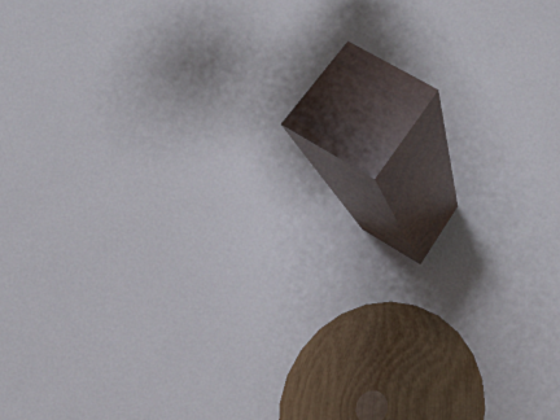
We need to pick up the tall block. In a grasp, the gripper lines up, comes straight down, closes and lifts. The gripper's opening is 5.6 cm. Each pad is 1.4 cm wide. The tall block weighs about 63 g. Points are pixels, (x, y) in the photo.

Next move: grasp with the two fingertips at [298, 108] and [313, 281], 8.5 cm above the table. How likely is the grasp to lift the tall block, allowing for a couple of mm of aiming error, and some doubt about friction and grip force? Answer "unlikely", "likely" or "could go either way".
unlikely
